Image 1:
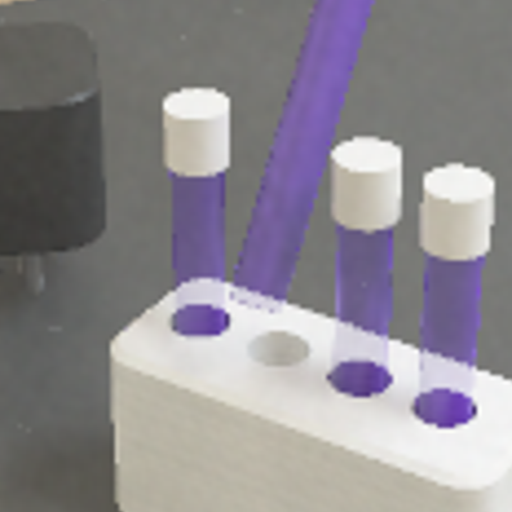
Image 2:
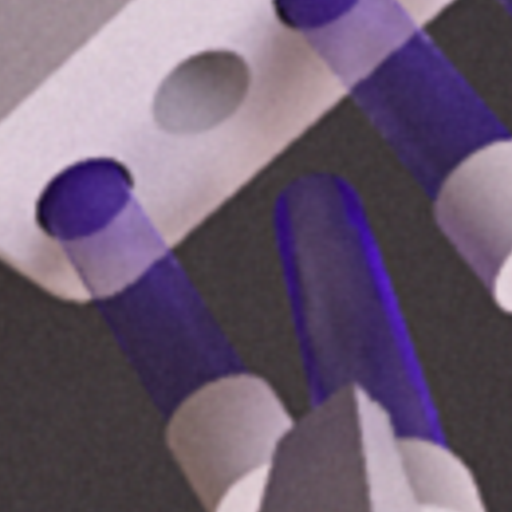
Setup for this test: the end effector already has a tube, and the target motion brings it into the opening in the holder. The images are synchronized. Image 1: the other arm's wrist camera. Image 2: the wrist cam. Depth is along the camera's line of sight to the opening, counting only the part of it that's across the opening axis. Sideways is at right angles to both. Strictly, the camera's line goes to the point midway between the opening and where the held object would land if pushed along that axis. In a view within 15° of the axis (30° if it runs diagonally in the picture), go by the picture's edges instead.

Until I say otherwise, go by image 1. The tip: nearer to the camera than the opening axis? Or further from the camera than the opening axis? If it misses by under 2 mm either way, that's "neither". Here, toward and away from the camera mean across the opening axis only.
Nearer

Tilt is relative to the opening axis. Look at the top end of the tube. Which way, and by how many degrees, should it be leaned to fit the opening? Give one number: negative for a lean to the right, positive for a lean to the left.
+16°

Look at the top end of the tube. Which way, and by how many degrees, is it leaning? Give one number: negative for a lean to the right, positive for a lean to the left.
-16°

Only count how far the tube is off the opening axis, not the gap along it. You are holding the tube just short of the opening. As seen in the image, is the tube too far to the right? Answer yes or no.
No

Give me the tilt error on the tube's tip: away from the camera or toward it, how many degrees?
Toward the camera, 31°

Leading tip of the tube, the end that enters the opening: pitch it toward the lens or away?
Away
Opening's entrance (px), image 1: [278, 348]
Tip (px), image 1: [254, 307]
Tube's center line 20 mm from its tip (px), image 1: [290, 184]
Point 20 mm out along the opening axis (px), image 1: [279, 244]
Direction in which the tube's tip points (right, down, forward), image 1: [-0.28, 0.96, 0.09]
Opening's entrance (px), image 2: [201, 93]
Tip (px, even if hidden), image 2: [317, 213]
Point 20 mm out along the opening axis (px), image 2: [295, 227]
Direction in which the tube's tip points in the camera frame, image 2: [0.00, -0.38, 0.93]
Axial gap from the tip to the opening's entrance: 13 mm
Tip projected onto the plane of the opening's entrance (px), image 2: [255, 127]
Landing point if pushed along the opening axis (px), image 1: [254, 377]

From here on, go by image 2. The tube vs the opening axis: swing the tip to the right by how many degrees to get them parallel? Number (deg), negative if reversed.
-7

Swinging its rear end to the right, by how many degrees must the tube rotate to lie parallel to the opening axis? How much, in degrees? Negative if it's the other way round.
7
